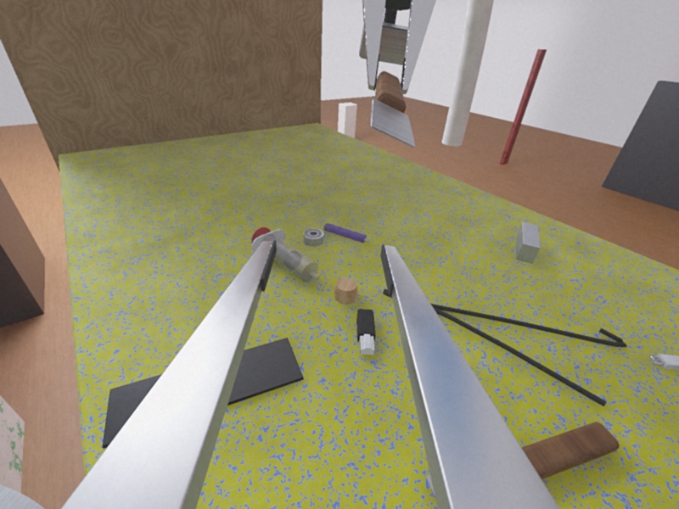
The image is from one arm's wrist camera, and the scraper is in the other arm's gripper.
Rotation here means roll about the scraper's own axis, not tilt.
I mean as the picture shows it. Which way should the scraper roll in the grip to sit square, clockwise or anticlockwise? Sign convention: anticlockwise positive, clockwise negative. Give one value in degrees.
18

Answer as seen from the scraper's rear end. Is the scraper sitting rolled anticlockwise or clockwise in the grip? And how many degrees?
Anticlockwise, 18 degrees

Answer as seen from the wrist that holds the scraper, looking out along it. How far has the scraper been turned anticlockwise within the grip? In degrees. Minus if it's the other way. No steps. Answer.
18
